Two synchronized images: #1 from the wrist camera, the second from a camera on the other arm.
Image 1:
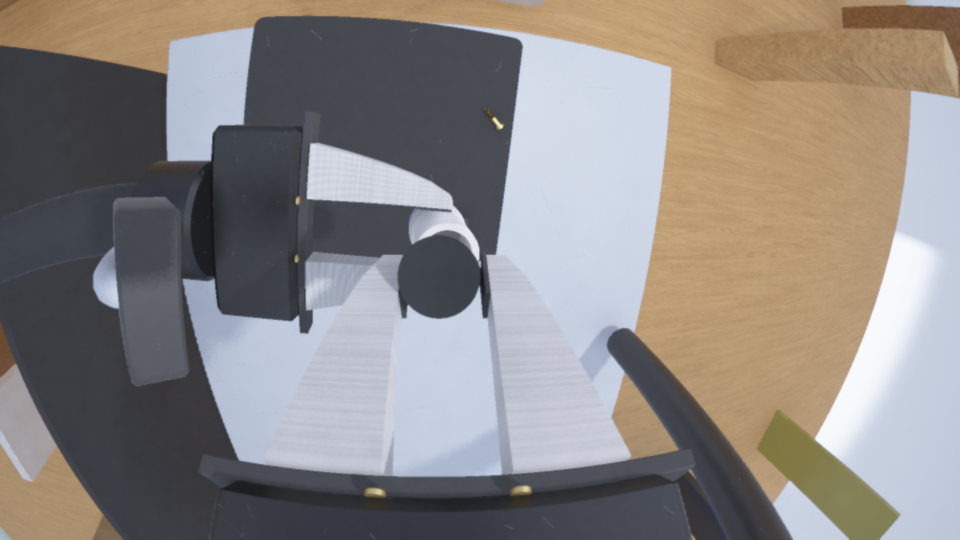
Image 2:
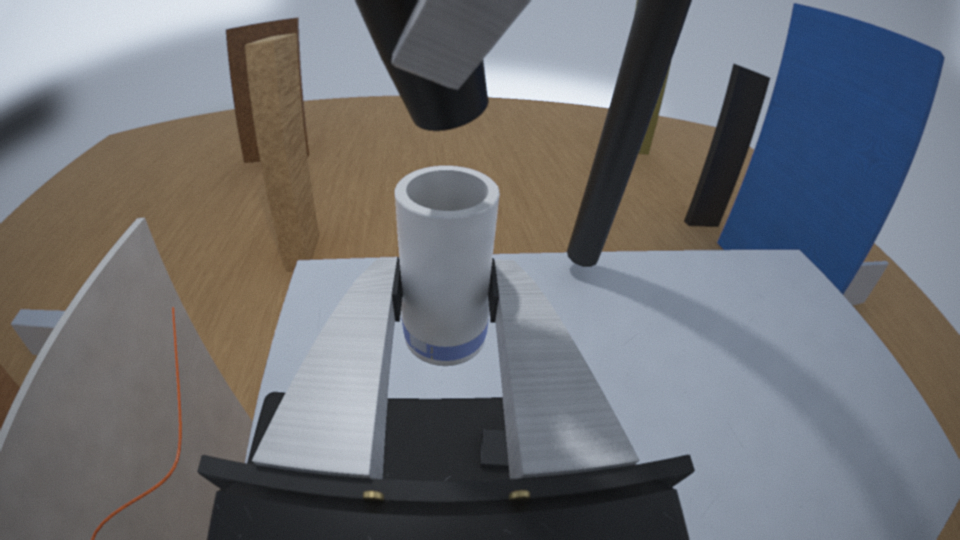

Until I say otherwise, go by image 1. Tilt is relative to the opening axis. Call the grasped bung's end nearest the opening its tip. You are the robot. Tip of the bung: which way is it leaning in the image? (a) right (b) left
a
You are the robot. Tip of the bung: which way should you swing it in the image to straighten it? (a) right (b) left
b
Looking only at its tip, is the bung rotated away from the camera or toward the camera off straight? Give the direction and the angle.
Away from the camera, 21°
